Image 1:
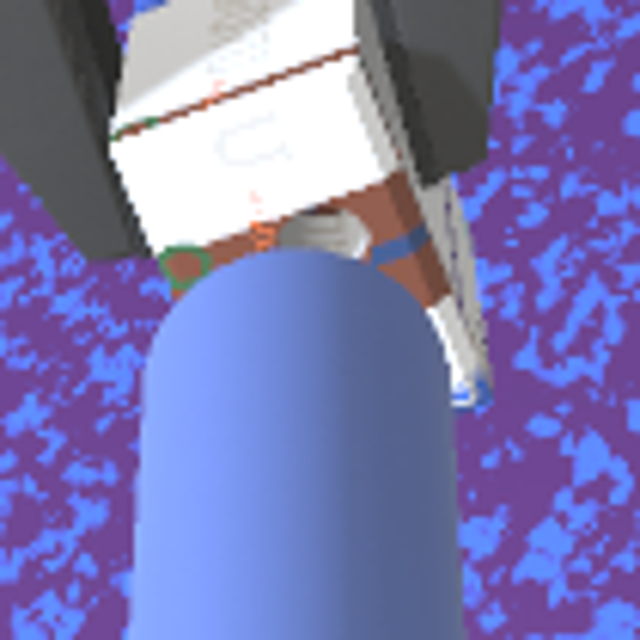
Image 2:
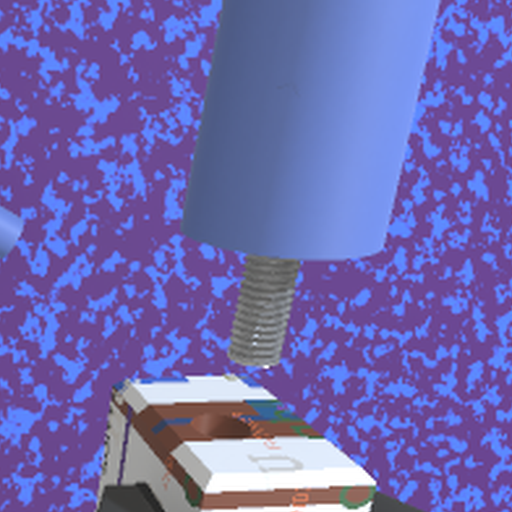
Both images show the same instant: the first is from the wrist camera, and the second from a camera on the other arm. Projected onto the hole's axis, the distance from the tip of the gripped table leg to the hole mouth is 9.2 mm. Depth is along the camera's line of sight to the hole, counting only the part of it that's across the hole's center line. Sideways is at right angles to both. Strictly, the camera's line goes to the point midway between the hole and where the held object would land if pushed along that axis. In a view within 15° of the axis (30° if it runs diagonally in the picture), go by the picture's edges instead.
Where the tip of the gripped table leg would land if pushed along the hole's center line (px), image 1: [298, 245]
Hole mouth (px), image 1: [323, 249]
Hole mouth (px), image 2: [221, 426]
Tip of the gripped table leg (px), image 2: [252, 358]
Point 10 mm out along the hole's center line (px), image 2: [236, 349]
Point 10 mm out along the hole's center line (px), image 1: [324, 308]
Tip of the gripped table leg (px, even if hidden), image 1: [298, 298]
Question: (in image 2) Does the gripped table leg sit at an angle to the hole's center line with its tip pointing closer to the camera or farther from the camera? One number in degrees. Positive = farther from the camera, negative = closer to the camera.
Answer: 0.0
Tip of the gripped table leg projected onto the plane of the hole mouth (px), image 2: [237, 429]
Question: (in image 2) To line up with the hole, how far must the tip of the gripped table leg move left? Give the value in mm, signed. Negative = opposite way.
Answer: +1.9
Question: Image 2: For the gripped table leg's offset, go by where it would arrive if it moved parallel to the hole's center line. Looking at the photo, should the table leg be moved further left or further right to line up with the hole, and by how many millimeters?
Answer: Further left, 1.9 mm
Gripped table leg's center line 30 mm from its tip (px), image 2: [310, 81]
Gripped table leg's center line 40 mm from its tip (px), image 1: [297, 600]
